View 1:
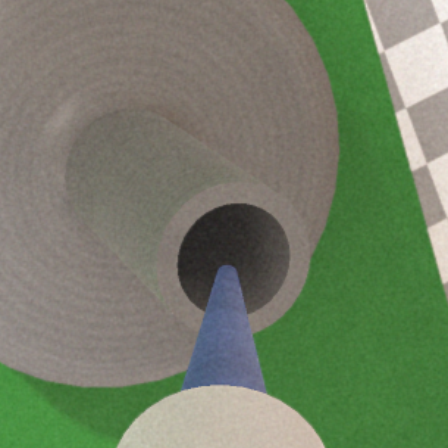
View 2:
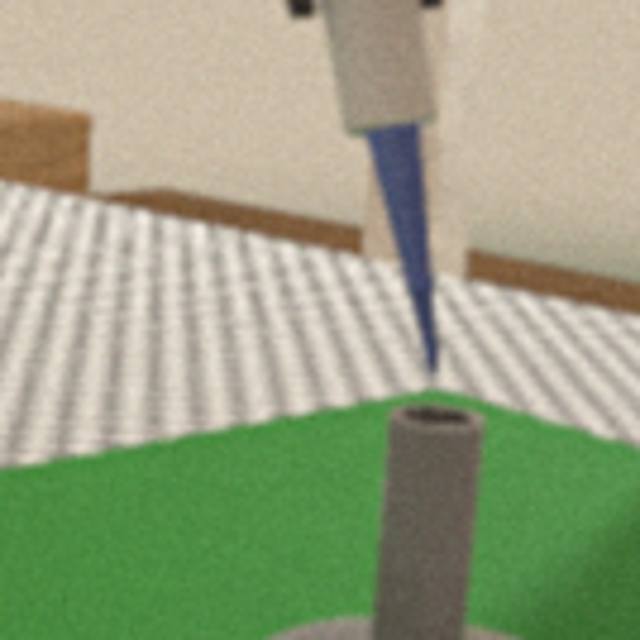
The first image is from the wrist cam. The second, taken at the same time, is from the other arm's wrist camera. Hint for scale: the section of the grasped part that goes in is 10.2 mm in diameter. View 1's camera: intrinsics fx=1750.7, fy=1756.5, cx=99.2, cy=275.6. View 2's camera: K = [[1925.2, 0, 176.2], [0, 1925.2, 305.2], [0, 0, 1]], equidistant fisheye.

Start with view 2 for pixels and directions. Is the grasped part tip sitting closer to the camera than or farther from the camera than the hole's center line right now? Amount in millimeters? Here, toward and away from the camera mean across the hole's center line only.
2.8 mm farther

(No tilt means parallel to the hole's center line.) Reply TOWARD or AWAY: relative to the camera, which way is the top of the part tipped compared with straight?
AWAY
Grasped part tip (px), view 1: x=227, y=274
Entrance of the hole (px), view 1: x=234, y=260
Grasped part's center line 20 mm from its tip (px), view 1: x=224, y=356
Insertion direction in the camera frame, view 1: [-0.23, -0.26, 0.94]
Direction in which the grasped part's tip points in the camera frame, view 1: [0.08, -0.37, 0.93]
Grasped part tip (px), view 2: x=435, y=374
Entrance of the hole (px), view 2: x=437, y=416
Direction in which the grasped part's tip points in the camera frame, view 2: [0.17, 0.99, -0.04]
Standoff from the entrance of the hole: 6.8 mm
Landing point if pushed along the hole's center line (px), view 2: x=431, y=411
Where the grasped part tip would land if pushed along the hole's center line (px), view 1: x=207, y=257

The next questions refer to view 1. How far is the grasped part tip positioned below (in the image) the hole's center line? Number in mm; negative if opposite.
-0.5

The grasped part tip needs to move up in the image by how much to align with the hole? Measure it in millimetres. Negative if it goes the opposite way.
-0.5
